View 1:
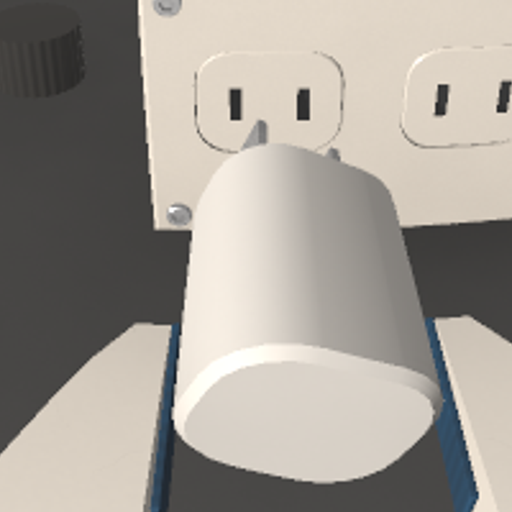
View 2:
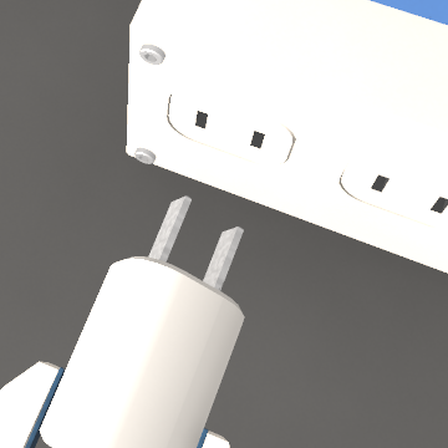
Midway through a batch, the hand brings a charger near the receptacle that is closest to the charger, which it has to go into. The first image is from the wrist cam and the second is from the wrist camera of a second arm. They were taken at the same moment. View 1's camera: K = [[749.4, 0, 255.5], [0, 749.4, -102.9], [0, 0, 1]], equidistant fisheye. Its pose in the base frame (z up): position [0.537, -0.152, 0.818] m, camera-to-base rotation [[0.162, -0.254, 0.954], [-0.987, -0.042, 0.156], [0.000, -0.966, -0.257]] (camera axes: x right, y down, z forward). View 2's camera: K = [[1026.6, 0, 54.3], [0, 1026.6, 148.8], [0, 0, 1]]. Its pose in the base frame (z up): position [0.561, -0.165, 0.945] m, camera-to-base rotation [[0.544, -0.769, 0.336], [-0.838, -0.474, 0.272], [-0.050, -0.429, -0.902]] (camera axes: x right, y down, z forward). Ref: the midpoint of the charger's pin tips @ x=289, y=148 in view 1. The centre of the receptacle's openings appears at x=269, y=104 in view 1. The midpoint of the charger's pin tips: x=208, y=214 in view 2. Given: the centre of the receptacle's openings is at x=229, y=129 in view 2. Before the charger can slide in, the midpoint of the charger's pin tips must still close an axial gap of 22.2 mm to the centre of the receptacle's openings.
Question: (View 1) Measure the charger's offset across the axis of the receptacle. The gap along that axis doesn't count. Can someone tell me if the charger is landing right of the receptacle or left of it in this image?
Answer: It's landing right of it.

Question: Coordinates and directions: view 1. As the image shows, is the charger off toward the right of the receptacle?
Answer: Yes

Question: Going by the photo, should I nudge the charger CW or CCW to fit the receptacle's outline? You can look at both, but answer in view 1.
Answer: Nudge it 25° CCW.

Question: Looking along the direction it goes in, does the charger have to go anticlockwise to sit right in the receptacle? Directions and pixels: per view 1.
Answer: Yes

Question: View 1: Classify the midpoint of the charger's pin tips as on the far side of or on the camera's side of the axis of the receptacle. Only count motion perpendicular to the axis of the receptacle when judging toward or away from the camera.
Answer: camera's side

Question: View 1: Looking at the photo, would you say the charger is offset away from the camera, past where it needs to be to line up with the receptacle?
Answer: No

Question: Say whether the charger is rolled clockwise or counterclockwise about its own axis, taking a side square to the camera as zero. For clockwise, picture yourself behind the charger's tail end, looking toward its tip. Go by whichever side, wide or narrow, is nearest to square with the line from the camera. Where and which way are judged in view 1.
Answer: clockwise

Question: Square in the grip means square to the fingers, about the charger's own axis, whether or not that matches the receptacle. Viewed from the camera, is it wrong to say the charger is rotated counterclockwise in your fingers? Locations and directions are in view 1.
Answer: Yes

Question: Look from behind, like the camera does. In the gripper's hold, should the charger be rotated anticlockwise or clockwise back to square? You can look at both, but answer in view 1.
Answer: It should be rotated anticlockwise by 25 degrees.
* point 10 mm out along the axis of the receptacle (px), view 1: x=270, y=133
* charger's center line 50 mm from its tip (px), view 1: x=307, y=401
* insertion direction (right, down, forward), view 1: [0.00, -0.26, 0.97]
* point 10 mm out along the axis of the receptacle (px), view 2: x=213, y=168
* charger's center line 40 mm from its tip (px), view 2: x=134, y=397
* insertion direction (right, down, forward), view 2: [0.40, -0.84, 0.38]
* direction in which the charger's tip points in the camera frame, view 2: [0.40, -0.84, 0.38]
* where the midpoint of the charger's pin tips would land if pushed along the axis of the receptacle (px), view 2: x=244, y=123
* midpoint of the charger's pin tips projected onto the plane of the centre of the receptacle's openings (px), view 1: x=285, y=81

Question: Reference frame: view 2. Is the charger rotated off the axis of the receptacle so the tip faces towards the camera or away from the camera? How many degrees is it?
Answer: 0 deg

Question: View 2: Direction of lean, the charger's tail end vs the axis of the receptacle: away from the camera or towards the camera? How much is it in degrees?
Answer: 0 deg
